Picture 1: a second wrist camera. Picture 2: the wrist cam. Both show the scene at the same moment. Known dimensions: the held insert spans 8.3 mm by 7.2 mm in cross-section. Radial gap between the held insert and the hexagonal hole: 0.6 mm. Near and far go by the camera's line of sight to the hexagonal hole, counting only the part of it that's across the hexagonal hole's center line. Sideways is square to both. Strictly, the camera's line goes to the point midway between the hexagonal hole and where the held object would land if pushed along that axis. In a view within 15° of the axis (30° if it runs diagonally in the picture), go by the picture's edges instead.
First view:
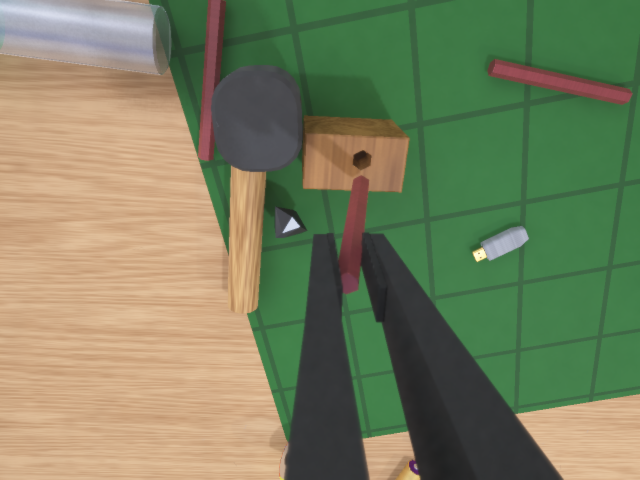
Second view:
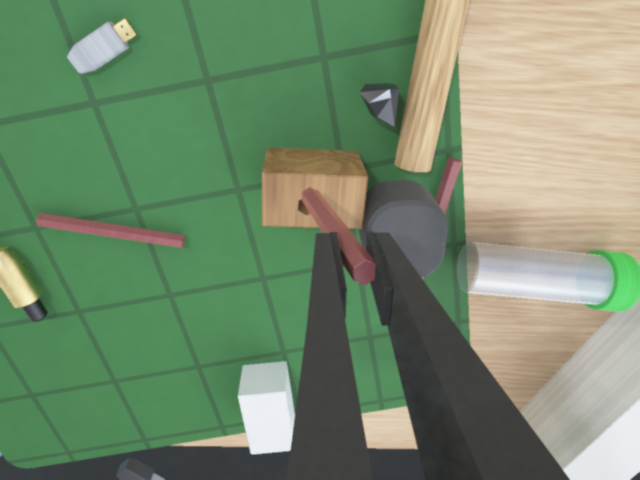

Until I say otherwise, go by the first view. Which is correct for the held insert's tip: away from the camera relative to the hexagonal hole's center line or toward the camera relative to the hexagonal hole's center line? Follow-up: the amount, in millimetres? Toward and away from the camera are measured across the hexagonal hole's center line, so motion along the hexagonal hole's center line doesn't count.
7.0 mm away
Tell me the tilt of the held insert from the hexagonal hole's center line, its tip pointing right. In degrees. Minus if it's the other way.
11
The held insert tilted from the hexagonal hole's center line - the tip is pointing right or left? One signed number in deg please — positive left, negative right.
-11
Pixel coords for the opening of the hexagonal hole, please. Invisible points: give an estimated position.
(362, 160)
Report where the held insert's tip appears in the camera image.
(361, 183)
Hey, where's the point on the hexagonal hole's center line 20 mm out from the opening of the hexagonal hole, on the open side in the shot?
(368, 173)
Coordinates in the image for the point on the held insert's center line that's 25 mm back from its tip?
(357, 207)
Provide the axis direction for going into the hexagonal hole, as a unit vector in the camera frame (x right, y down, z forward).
[-0.04, -0.45, 0.89]
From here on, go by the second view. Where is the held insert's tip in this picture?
(310, 195)
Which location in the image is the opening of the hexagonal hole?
(307, 206)
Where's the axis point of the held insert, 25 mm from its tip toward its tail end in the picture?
(323, 214)
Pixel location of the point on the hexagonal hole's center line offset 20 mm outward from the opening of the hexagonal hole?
(307, 223)
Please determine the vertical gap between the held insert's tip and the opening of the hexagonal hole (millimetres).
8.5
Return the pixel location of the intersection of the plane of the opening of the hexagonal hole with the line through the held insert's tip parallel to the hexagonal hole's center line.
(309, 189)
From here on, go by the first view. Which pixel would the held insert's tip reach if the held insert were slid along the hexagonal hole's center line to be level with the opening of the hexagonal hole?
(358, 177)
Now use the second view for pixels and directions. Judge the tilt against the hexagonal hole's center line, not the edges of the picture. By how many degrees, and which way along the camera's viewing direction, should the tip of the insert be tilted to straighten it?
4° toward the camera
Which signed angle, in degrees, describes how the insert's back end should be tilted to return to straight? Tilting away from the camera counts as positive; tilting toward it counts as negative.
+4°
